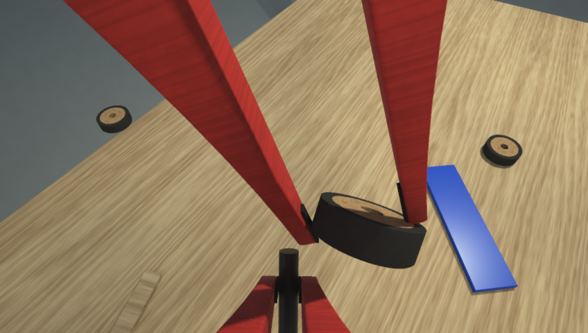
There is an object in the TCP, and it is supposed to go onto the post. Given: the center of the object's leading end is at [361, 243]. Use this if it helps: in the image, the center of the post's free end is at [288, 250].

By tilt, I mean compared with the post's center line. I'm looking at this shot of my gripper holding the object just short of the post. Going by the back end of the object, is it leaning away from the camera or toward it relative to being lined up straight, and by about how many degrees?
Toward the camera, 4°
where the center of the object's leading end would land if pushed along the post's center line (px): [361, 260]
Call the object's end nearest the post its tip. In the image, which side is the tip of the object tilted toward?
Left
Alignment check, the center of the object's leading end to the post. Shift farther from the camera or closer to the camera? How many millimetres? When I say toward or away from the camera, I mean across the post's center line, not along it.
farther, 9.6 mm
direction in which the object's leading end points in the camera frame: [-0.29, 0.95, 0.12]
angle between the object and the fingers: 49°
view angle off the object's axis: 74°
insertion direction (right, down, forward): [-0.01, 1.00, 0.04]
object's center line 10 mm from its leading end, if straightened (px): [361, 216]
